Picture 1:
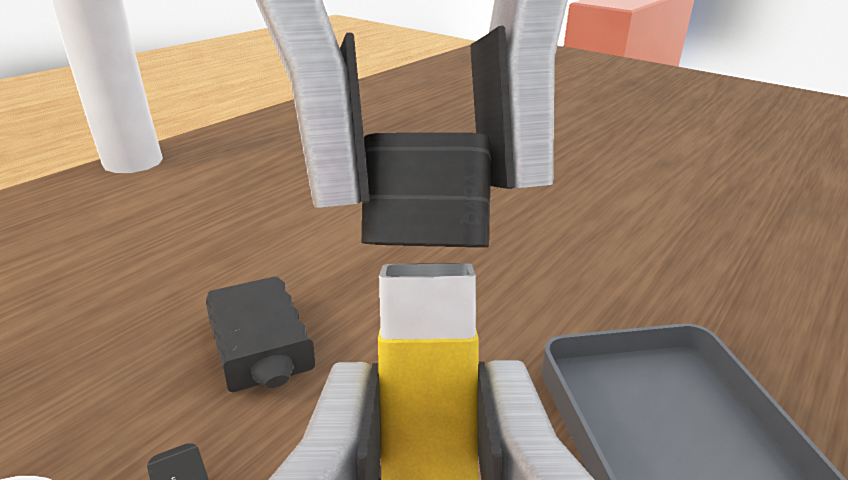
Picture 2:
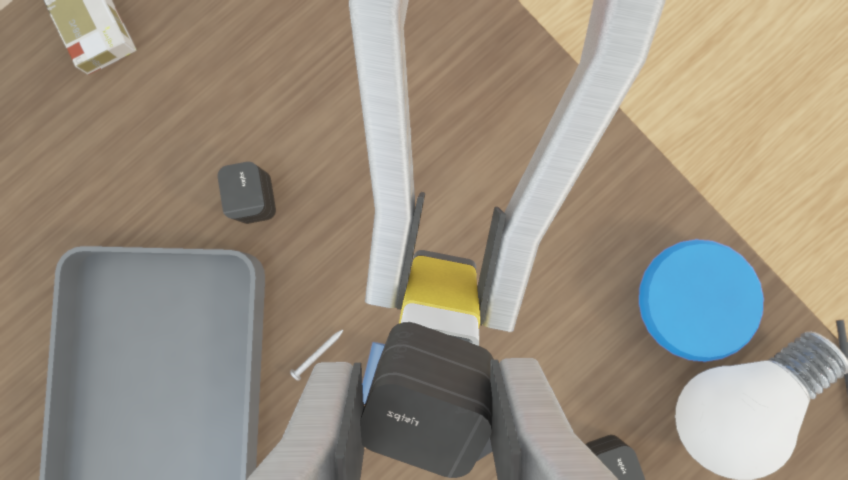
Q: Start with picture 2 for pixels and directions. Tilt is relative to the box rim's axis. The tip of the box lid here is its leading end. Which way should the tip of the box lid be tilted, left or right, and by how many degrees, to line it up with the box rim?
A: Left, 4 degrees
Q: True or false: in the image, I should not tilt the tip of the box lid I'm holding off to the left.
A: False
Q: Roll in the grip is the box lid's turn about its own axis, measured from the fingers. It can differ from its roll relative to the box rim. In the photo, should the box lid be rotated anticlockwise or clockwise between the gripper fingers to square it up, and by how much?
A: It should be rotated 20° anticlockwise between the fingers.
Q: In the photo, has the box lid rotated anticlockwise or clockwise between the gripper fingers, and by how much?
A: It has rotated 20° clockwise between the fingers.
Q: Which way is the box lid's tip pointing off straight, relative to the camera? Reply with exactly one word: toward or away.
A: toward
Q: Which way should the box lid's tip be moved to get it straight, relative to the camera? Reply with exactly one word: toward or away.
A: away
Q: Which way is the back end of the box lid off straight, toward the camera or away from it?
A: Away from the camera, by 11°.
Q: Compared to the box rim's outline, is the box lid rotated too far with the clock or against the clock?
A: with
